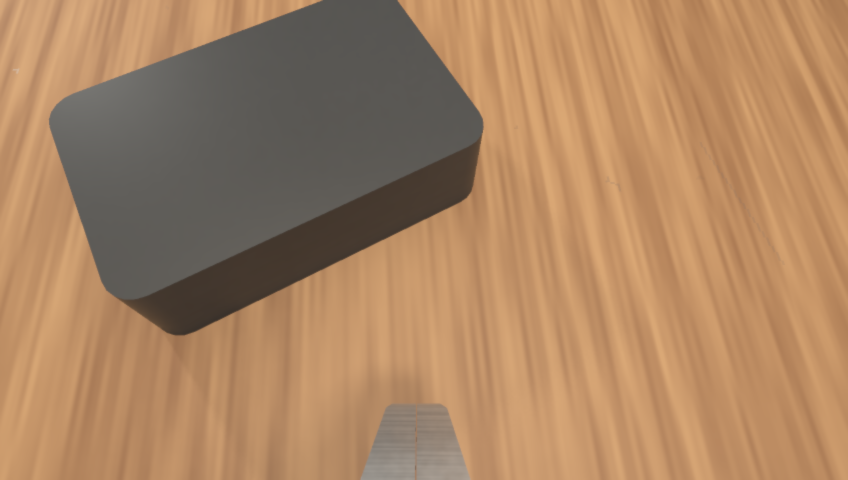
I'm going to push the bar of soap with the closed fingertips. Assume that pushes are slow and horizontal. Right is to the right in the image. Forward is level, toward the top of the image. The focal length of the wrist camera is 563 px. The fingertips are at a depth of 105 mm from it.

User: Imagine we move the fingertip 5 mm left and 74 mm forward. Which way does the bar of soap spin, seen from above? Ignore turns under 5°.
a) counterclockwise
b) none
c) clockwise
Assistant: a
